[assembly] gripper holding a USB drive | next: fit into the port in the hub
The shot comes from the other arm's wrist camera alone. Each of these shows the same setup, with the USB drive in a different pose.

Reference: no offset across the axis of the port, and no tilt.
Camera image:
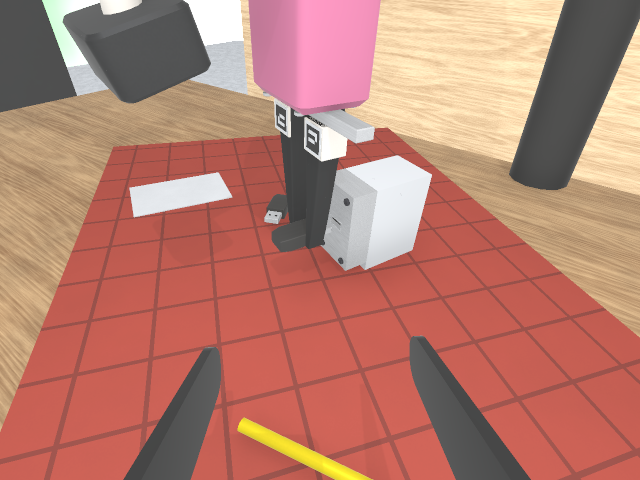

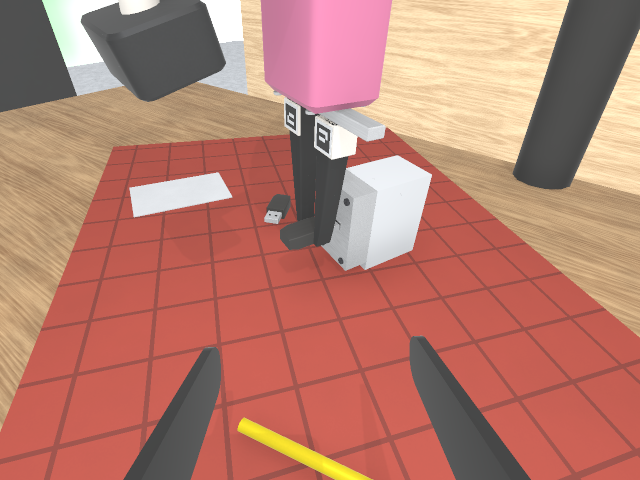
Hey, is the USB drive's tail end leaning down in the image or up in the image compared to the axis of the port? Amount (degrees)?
Down, 1°
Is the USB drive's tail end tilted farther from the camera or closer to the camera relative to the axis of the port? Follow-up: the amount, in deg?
0°
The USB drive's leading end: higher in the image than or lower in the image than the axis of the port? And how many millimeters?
Lower, 0.1 mm
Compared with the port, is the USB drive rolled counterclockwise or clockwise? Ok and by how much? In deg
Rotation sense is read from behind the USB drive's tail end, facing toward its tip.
0°
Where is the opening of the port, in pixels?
(335, 222)
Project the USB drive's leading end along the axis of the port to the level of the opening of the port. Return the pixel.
(335, 222)

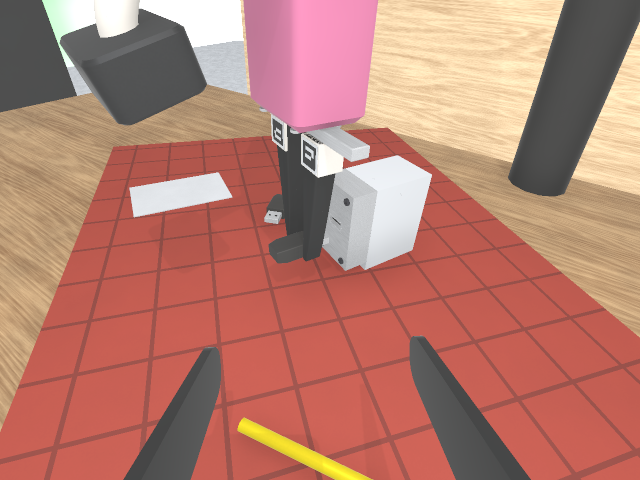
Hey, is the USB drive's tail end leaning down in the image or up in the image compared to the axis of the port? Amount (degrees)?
0°
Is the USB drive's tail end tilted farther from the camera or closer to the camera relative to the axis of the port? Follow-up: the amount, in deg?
0°
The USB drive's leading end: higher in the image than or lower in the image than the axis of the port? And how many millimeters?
Lower, 6.8 mm
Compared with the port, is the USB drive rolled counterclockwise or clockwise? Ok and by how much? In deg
Counterclockwise, 7°
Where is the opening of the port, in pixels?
(335, 222)
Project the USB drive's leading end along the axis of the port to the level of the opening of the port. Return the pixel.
(336, 232)

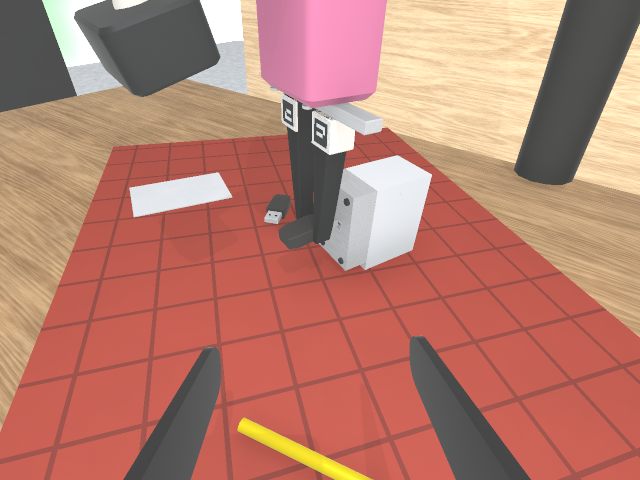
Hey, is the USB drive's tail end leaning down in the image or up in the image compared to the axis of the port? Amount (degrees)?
Down, 5°
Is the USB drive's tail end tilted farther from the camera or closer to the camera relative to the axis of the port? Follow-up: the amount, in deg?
Farther, 1°
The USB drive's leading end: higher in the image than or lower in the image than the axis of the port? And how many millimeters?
Higher, 2.9 mm
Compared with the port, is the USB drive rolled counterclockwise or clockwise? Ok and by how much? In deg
Counterclockwise, 1°
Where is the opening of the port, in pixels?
(335, 222)
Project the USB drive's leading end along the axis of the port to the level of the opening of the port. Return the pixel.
(335, 217)

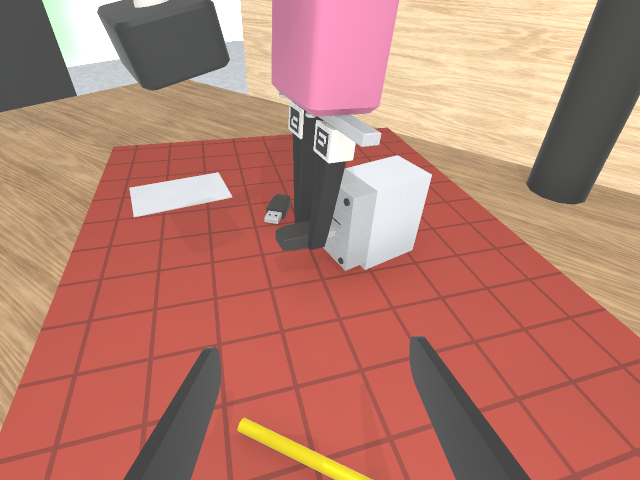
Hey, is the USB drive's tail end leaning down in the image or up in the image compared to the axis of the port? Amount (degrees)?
Up, 6°
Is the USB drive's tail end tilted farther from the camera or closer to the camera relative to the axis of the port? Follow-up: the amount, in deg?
Farther, 1°
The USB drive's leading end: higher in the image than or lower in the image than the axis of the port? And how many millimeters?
Lower, 3.3 mm
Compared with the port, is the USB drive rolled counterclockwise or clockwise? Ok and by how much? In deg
0°
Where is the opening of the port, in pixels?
(335, 222)
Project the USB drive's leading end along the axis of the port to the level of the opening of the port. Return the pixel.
(335, 227)

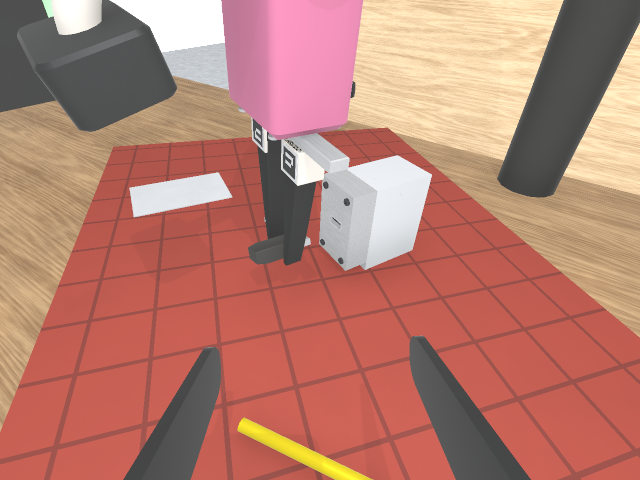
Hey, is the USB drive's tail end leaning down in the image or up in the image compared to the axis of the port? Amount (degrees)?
Up, 1°
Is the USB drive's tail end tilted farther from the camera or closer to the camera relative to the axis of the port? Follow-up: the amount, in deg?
Closer, 1°
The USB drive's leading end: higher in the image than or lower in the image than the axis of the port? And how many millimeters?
Lower, 4.5 mm
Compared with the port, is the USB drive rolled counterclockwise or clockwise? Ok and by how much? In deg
Counterclockwise, 19°
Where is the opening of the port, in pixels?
(335, 222)
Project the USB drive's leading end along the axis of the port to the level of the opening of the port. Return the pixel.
(334, 229)

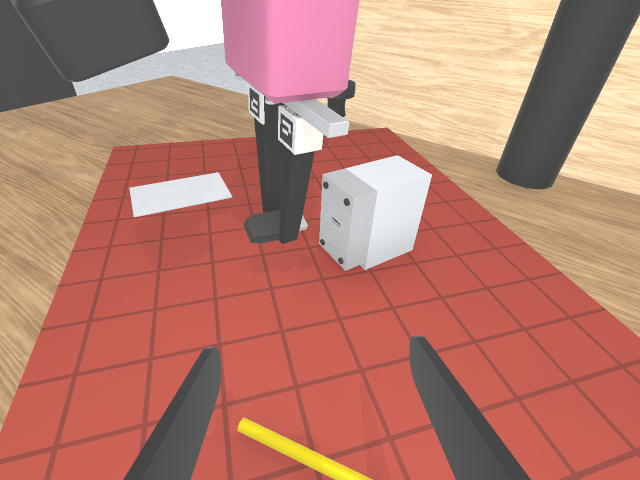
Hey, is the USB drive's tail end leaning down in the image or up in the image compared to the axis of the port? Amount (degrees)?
Up, 5°
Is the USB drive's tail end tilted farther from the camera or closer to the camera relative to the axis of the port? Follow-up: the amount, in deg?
Closer, 5°
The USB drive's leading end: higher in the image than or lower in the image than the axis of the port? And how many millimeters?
Higher, 7.8 mm
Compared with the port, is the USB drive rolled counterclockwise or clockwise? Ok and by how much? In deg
Clockwise, 25°
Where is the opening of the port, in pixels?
(335, 222)
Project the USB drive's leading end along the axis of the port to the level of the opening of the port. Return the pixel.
(332, 211)

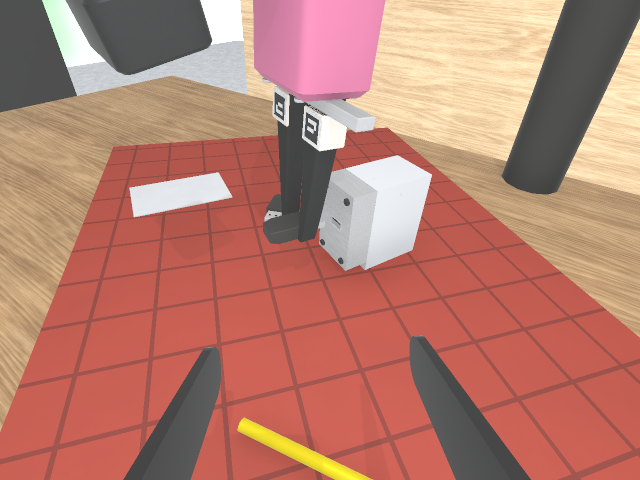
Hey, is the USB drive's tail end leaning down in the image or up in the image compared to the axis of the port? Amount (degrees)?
Up, 3°
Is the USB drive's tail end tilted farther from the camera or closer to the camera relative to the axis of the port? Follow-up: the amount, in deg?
Farther, 3°
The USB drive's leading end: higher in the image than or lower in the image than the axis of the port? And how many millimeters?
Higher, 4.9 mm
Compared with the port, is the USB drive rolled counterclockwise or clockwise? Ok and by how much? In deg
Clockwise, 1°
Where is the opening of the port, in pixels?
(335, 222)
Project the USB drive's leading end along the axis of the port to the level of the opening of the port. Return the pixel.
(334, 215)
